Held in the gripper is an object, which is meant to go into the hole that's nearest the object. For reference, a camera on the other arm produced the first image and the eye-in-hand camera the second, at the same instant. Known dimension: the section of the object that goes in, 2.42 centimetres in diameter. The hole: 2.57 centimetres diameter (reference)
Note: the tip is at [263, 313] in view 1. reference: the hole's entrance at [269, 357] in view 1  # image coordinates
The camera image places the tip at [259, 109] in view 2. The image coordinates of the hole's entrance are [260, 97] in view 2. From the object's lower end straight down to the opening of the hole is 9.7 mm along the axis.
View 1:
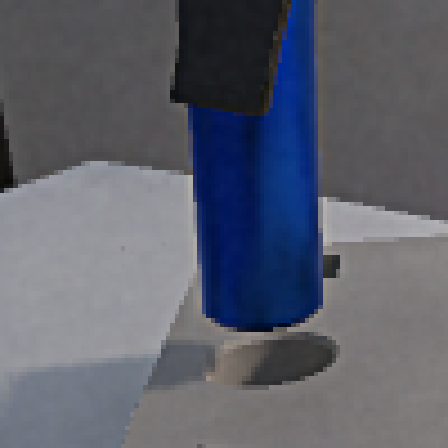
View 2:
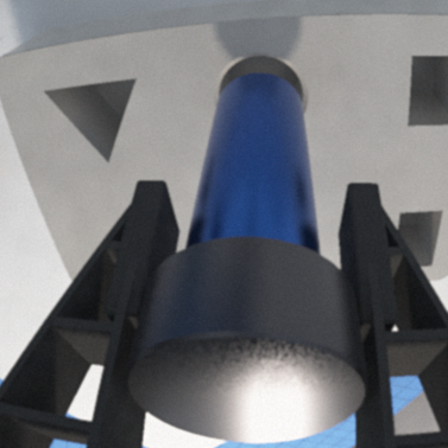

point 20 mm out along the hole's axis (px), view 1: [258, 265]
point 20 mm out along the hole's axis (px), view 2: [257, 126]
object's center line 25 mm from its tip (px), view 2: [257, 157]
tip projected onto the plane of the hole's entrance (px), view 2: [261, 96]
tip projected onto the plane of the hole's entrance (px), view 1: [268, 357]
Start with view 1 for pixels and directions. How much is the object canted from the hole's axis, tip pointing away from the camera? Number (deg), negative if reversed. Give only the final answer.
-0.4
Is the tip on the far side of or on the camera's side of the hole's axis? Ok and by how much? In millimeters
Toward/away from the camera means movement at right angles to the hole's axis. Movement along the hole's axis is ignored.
0.2 mm to the far side
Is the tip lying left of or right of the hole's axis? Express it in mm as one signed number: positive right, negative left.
-0.2
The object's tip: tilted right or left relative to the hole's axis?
left
